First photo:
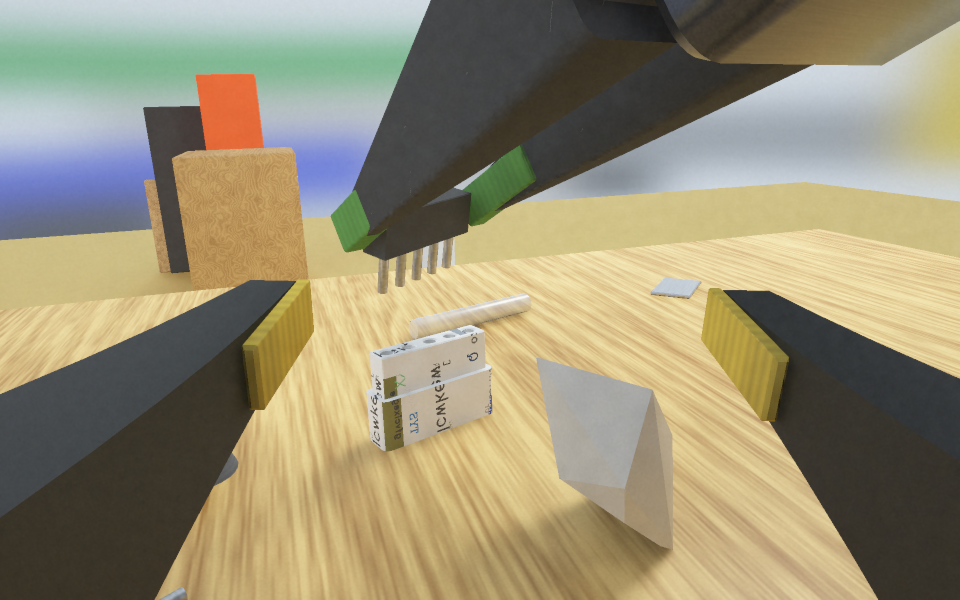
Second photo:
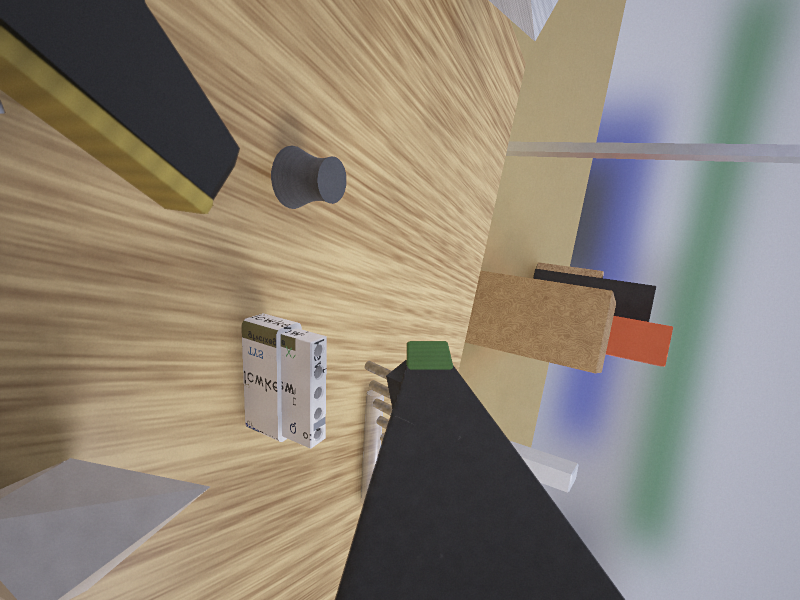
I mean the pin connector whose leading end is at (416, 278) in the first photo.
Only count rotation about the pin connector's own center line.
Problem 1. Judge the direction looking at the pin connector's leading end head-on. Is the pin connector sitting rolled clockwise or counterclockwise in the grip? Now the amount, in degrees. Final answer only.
12 deg clockwise

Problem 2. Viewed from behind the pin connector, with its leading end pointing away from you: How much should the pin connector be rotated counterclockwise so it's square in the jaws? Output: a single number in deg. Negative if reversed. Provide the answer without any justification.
-12
